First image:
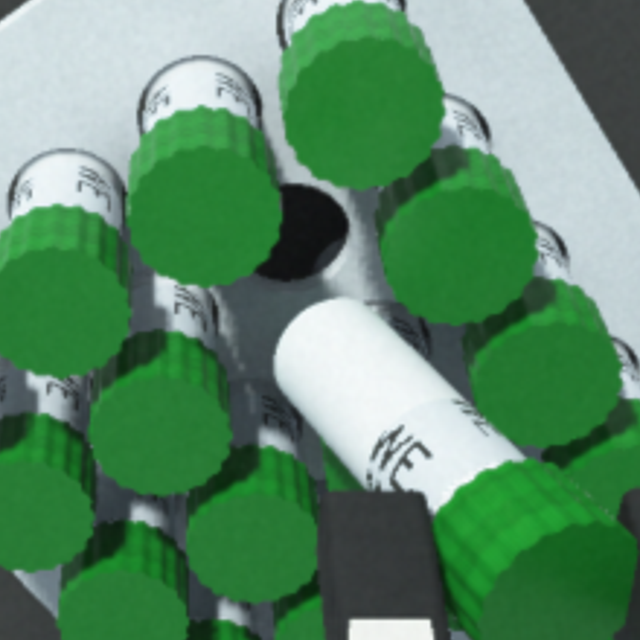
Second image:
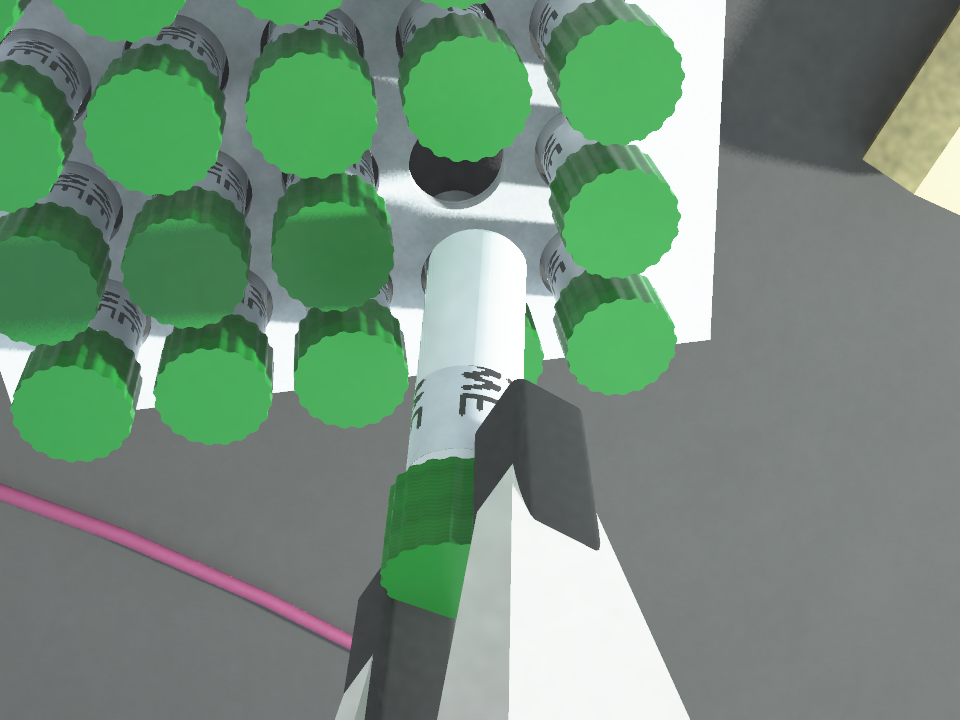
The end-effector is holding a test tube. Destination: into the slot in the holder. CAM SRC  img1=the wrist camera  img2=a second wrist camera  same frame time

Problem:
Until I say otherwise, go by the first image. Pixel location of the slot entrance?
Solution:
(290, 239)
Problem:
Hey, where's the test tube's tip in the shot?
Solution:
(325, 349)
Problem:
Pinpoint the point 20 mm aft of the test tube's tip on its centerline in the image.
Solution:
(414, 443)
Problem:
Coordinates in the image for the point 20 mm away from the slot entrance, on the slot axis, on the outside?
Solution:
(301, 322)
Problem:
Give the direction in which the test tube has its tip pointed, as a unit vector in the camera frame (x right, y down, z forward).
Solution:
[-0.32, -0.53, 0.78]
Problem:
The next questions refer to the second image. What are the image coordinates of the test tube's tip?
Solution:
(477, 261)
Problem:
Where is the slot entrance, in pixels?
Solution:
(457, 165)
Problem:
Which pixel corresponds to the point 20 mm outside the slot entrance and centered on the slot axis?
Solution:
(473, 221)
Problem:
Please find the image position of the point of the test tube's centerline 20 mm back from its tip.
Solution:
(469, 381)
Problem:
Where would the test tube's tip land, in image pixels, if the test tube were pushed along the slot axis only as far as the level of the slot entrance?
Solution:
(455, 179)
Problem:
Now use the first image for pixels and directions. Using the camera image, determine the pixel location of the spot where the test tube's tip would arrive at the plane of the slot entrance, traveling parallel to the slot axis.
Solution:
(308, 232)
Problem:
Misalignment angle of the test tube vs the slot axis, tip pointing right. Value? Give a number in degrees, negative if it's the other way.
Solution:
-20
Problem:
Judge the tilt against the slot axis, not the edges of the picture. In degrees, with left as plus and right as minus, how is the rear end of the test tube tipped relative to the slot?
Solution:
-20°
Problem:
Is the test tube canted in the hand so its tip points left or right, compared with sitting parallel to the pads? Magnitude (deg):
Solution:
20 degrees left
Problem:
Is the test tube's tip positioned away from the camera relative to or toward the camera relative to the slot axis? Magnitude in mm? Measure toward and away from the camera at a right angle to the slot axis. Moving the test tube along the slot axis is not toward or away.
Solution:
1 mm toward
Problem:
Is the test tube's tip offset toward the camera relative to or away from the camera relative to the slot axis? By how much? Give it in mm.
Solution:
1 mm toward
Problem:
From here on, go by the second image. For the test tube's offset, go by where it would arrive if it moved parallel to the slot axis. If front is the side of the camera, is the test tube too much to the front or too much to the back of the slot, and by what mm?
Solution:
Too much to the back, 2 mm.
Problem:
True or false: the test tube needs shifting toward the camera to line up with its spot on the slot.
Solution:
True
